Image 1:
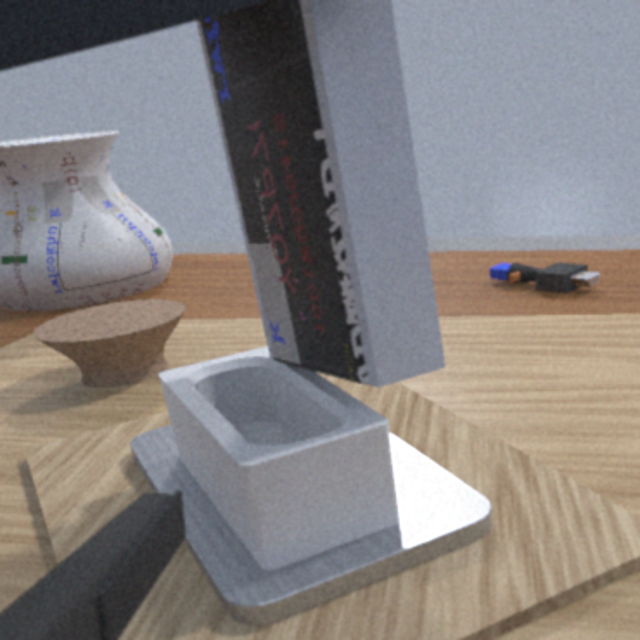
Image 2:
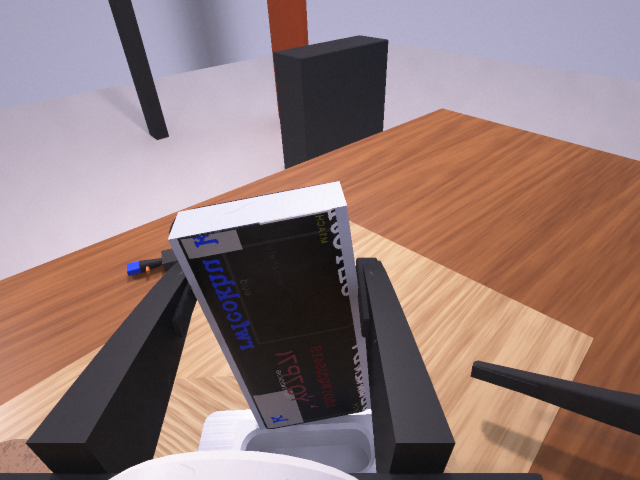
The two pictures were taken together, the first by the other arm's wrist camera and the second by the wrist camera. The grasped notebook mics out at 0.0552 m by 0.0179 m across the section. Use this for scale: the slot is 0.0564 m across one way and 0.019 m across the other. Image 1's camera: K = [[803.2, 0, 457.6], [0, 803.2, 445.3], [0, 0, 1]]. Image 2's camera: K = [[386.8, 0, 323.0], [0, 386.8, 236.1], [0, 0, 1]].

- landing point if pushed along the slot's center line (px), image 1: [350, 377]
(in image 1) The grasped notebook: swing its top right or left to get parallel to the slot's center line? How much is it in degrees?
right, 2 deg
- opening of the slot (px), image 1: [261, 394]
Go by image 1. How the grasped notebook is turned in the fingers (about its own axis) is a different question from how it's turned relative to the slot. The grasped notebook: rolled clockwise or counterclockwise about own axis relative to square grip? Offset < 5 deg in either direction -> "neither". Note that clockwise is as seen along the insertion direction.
counterclockwise
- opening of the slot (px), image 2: [307, 449]
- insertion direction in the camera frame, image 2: [0.03, 0.81, 0.59]
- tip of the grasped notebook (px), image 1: [348, 362]
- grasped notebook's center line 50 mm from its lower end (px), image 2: [294, 335]
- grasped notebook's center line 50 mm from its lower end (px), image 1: [304, 126]
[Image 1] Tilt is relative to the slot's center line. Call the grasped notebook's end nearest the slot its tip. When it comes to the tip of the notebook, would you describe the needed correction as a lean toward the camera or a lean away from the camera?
Away
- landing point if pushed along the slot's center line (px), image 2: [315, 407]
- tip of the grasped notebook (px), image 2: [315, 403]
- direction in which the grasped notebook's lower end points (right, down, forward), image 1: [0.14, 0.94, 0.32]
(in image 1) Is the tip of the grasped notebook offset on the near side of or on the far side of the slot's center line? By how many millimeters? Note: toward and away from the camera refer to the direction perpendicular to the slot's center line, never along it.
far side, 2.6 mm
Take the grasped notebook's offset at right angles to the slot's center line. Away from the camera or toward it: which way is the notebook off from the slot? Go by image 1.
away
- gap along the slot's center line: 3.5 mm
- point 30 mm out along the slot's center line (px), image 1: [233, 258]
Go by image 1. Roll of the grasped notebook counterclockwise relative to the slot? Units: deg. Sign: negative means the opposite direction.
4
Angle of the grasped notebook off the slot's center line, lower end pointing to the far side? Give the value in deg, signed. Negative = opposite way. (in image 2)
-1
